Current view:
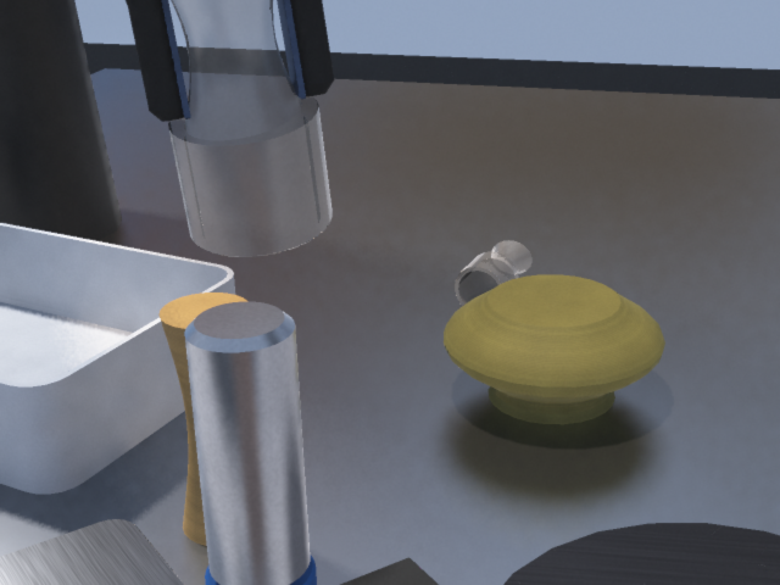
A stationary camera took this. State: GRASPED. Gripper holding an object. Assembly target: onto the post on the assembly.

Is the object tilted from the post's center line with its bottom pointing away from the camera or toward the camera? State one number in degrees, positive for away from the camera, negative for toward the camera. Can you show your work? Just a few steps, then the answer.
If it were straight, the object would be seen about 71° from end-on
It's seen about 63° from end-on
Its top leans 71 - 63 = 8° toward the camera, so its bottom points away from the camera
Answer: 8
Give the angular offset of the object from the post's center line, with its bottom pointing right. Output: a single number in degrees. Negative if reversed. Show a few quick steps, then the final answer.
Bottom at (261, 222)
30 mm back along its center line: (233, 53)
If it were straight, that would be at (248, 45)
The difference has a component of 15.4 px left
At about 6.37 px/mm, that's 15.4 / 6.37 = 2.4 mm
Its top leans asin(2.4 / 30) = 5° that way, so its bottom points right
Answer: 5
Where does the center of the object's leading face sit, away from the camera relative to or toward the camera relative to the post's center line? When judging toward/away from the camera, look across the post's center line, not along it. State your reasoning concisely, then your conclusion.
Bottom at (261, 222), post at (239, 319)
Gap along the axis ≈ 15.0 mm
Pushed straight on, it lands at (267, 303)
Its miss has a component of 14.0 px away from the camera
Scale that way ≈ 2.34 px/mm
Offset = 14.0 / 2.34 = 6.0 mm
Answer: away
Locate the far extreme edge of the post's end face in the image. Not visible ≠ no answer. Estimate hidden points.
(238, 301)
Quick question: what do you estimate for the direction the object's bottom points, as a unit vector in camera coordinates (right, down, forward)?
[0.09, 0.85, 0.52]
